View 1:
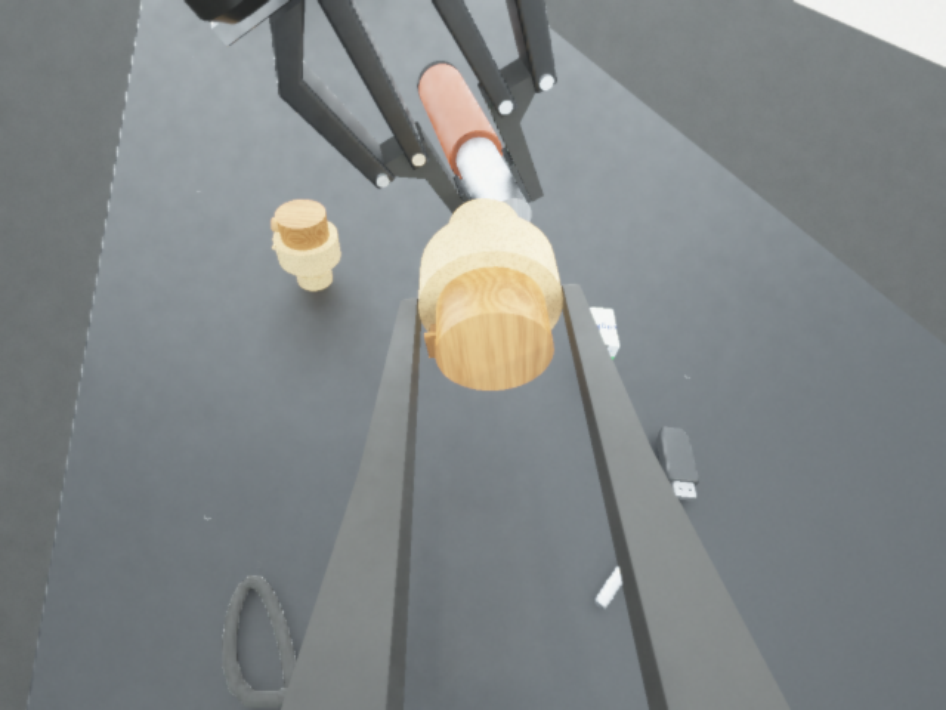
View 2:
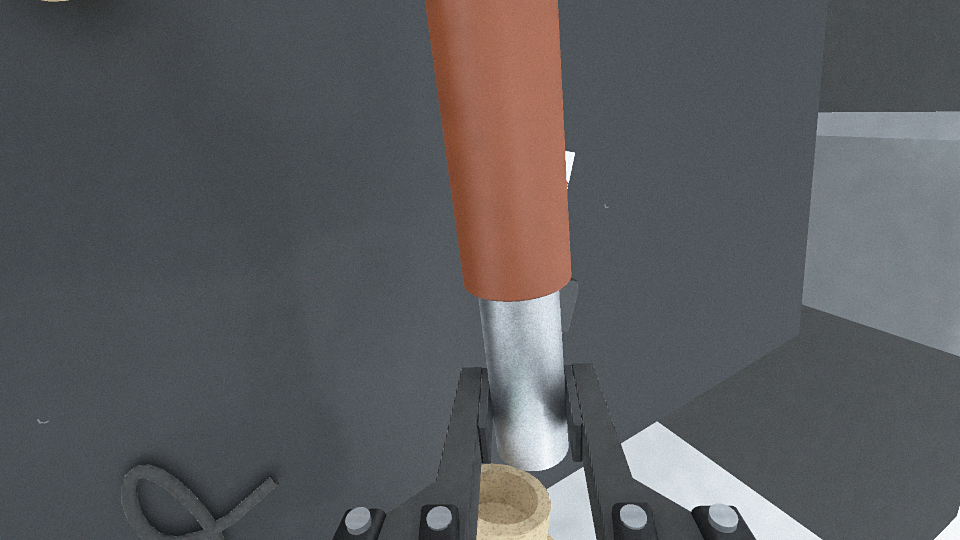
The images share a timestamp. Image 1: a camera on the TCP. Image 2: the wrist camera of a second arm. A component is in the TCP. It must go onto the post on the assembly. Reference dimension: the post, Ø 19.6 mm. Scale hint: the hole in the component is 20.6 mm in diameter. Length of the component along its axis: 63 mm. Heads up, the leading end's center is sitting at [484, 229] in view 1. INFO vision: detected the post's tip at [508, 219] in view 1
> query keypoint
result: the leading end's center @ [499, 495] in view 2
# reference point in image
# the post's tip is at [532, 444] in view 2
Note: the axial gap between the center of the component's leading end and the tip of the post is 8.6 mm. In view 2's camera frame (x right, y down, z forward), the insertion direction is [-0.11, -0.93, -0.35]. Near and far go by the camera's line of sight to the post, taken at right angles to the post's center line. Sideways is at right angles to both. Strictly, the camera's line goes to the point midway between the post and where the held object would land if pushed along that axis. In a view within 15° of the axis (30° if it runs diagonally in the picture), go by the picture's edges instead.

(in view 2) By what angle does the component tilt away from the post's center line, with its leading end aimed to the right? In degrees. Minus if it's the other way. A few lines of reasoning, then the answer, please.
Leading end at [499, 495]
10 mm back along its center line: [496, 527]
If it were straight, that would be at [503, 523]
The difference has a component of 7.0 px to the left
At about 3.66 px/mm, that's 7.0 / 3.66 = 1.9 mm
Its tail end leans asin(1.9 / 10) = 11° that way, so its leading end points to the right
Answer: +11
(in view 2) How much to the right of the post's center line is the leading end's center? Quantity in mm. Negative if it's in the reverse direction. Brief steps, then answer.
Leading end at [499, 495], post at [532, 444]
Gap along the axis ≈ 8.6 mm
Pushed straight on, it lands at [496, 470]
Its miss has a component of 38.7 px to the left
Scale that way ≈ 3.72 px/mm
Offset = 38.7 / 3.72 = 10.4 mm
Answer: -10.4
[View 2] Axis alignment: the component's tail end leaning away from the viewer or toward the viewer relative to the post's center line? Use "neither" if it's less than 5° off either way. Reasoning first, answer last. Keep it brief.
Leading end at [499, 495]
10 mm back along its center line: [496, 527]
If it were straight, that would be at [503, 523]
The difference has a component of 3.9 px toward the viewer
At about 3.14 px/mm, that's 3.9 / 3.14 = 1.2 mm
Its tail end leans asin(1.2 / 10) = 7° that way, so its leading end points away from the viewer
Answer: Toward
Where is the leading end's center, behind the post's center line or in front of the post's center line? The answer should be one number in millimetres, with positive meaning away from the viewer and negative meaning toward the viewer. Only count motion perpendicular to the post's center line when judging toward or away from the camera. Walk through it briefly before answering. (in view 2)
View 2: leading end at [499, 495], post at [532, 444]
View 1: leading end at [484, 229], post at [508, 219]
Let g be the gap along the axis, d the offset away from view 2's camera, and s the offset to the right in view 2
s ≈ -10.4 mm
In view 2 it looks 12.2 mm out along the axis: 0.75 g - 0.66 d - 0.03 s = 12.2
In view 1 it looks -1.1 mm out along the axis: 0.65 g + 0.76 d + 0.05 s = -1.1
Solving: g = 8.7 mm, d = -8.2 mm
Answer: -8.2
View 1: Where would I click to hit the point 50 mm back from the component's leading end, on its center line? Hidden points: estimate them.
[491, 323]
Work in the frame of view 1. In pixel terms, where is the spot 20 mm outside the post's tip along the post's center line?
[524, 250]
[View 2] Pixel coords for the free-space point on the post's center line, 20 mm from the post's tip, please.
[537, 499]
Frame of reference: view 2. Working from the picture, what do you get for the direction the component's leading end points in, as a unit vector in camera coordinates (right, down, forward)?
[0.08, -0.97, -0.23]
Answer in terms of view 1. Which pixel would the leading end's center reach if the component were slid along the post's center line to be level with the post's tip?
[478, 216]
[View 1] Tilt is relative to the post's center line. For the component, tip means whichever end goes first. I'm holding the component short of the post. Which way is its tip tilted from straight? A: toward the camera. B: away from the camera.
B
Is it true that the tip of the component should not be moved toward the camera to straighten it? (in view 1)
No
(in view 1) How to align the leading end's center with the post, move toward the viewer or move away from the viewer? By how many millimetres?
Away, 8.4 mm
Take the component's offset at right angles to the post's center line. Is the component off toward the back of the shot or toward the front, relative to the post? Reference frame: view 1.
Toward the front
